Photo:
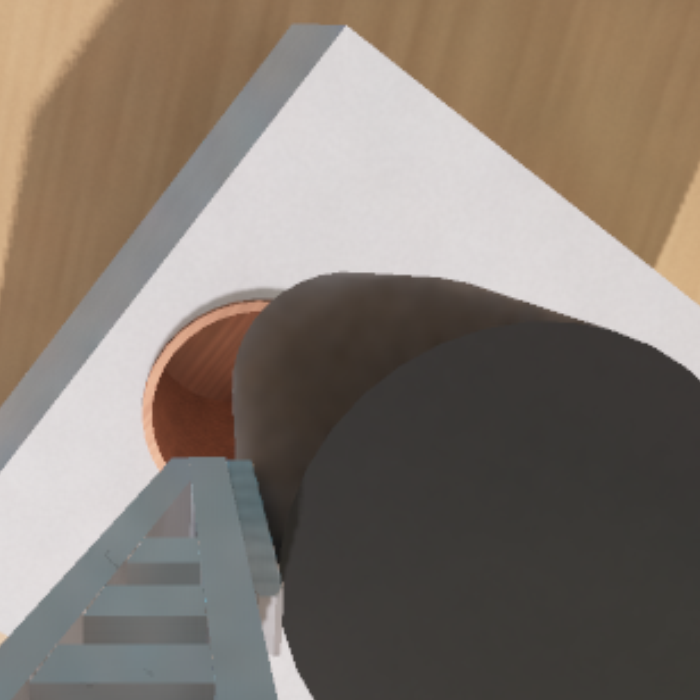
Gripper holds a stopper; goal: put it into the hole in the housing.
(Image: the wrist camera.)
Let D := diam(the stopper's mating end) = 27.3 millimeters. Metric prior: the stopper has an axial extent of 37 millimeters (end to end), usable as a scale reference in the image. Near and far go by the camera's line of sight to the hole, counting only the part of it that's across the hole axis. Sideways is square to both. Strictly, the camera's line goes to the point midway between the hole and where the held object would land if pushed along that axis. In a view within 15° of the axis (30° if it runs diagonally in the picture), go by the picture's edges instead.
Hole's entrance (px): (260, 414)
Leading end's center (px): (342, 381)
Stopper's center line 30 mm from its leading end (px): (474, 514)
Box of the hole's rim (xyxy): [151, 311, 368, 512]
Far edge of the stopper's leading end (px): (380, 478)
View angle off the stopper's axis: 23°
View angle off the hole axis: 25°
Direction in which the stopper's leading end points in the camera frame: [-0.07, -0.14, 0.99]
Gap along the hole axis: 27.9 mm
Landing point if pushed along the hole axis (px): (296, 297)
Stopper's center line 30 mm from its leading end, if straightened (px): (437, 555)

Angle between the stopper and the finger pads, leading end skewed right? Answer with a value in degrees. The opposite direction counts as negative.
-4

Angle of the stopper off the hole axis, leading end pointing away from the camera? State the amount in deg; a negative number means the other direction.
3

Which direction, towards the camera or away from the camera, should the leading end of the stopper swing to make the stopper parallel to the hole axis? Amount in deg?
Towards, 3°

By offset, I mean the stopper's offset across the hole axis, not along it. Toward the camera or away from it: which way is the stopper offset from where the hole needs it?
Toward

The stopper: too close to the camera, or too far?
Too close

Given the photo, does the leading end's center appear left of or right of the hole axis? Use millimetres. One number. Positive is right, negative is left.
9.8

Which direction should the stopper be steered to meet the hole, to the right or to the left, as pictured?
It should be steered to the left.
